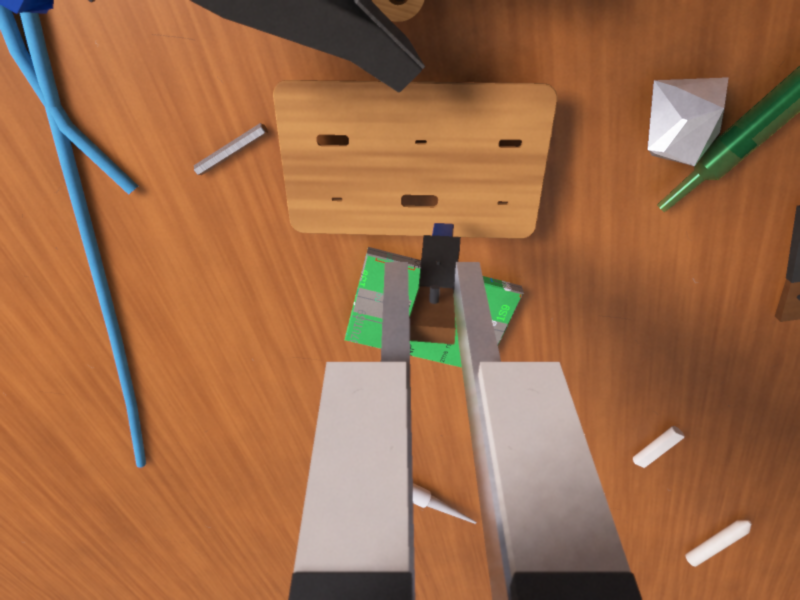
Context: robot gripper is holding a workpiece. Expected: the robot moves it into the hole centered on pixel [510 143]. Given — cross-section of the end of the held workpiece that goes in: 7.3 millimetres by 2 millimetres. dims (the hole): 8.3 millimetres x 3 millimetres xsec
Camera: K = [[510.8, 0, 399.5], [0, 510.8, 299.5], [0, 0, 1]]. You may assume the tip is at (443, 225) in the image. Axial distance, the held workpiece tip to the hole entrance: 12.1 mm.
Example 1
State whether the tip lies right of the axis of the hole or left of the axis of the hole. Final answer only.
Left
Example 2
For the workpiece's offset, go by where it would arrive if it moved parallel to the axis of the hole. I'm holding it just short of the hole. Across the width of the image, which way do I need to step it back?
To the right.
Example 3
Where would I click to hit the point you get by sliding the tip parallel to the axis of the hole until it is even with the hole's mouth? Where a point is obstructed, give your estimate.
(443, 211)
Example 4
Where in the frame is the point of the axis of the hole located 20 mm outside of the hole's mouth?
(518, 163)
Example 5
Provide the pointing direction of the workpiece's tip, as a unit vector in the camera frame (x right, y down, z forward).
[0.12, -0.49, 0.86]
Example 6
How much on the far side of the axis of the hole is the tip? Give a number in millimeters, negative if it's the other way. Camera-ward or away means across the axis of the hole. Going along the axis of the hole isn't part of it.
19.7
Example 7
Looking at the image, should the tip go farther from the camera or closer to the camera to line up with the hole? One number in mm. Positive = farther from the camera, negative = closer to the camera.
-19.7
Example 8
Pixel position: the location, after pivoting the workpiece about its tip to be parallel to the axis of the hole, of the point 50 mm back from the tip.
(447, 305)
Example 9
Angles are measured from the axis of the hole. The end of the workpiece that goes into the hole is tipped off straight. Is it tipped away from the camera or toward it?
away
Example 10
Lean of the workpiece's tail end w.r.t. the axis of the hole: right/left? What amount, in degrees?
Left, 2 degrees
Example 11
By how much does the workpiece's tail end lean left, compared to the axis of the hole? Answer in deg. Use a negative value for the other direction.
2
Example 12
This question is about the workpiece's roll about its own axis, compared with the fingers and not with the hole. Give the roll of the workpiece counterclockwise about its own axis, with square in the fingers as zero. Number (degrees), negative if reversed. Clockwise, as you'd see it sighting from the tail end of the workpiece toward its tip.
-1
